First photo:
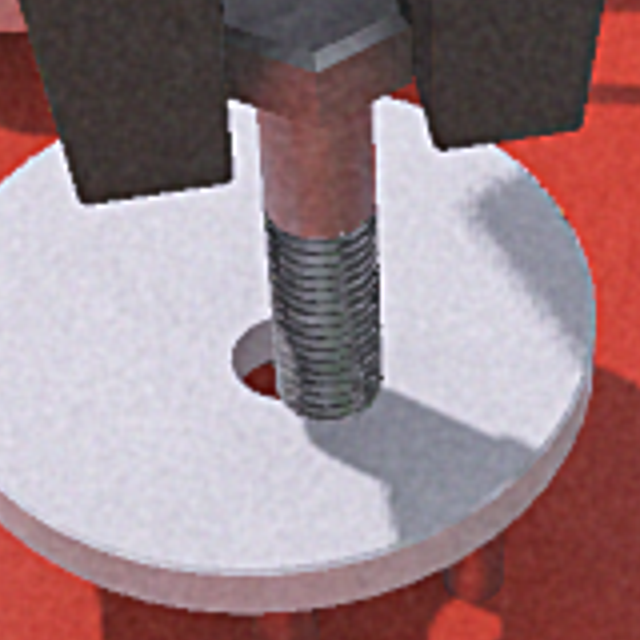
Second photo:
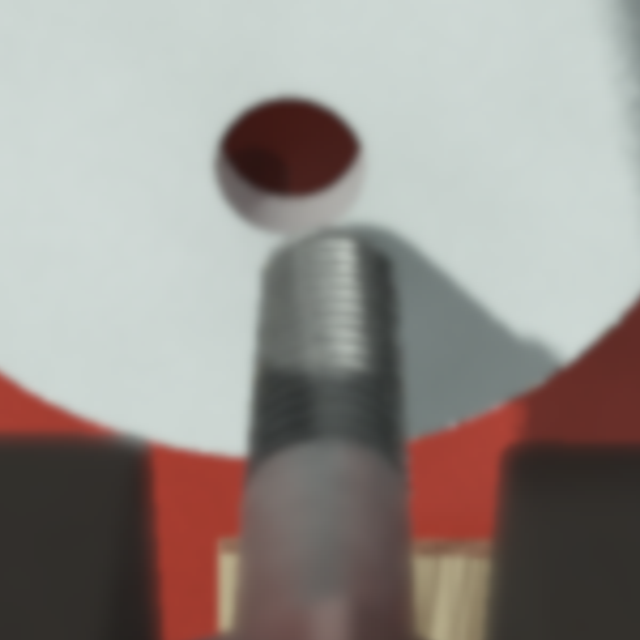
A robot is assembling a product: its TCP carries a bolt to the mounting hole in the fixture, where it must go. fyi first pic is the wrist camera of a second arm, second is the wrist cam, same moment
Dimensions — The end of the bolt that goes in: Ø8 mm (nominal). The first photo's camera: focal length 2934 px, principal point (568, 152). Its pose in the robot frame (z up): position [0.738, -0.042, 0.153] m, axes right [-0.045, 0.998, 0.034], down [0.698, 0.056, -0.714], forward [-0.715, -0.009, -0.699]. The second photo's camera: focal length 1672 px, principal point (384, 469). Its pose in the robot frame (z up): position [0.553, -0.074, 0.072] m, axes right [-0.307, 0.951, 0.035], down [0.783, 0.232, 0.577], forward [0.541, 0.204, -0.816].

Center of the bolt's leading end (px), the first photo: (329, 384)
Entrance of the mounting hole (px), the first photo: (287, 357)
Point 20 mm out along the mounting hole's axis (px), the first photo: (277, 168)
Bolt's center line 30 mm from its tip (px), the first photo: (314, 96)
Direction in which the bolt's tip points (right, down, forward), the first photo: [-0.03, 0.69, 0.72]
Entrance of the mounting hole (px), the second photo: (290, 167)
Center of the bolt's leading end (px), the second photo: (330, 284)
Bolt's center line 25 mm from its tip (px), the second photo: (325, 576)
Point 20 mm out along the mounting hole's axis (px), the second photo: (285, 356)
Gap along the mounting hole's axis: 2.8 mm
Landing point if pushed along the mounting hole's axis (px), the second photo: (329, 260)
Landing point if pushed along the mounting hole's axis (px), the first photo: (330, 409)
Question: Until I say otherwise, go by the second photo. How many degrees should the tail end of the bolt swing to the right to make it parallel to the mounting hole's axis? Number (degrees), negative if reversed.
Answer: 1.0
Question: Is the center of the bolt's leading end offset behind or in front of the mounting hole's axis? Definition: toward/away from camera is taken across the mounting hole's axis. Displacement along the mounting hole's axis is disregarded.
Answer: Behind
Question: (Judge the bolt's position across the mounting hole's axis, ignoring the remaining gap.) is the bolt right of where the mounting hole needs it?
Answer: yes
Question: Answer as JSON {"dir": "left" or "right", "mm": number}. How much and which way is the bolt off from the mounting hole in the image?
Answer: {"dir": "right", "mm": 2.2}
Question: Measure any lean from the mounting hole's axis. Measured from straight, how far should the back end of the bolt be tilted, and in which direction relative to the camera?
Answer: 1.8°, toward the camera
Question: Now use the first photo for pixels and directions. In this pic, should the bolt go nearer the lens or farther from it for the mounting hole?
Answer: Farther
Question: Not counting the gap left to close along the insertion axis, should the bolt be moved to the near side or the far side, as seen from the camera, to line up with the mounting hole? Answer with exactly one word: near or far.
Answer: far
